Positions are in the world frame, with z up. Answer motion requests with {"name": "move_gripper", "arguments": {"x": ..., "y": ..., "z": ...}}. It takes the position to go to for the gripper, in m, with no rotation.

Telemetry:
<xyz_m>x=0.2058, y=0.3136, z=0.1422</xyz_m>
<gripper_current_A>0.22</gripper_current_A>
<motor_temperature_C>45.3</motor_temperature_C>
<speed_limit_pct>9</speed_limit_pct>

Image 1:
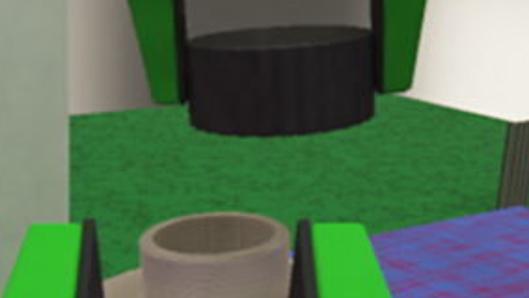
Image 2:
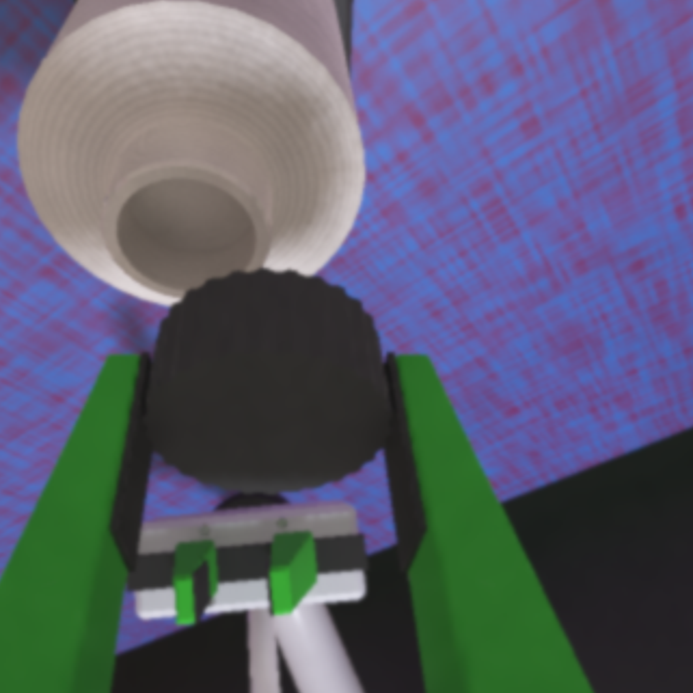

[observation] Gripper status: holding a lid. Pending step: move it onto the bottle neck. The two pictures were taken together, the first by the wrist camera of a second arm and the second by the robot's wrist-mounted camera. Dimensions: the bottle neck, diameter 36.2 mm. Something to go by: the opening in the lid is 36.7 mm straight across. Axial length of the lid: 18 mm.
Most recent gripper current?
0.22 A
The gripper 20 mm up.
{"name": "move_gripper", "arguments": {"x": 0.2058, "y": 0.3136, "z": 0.1622}}
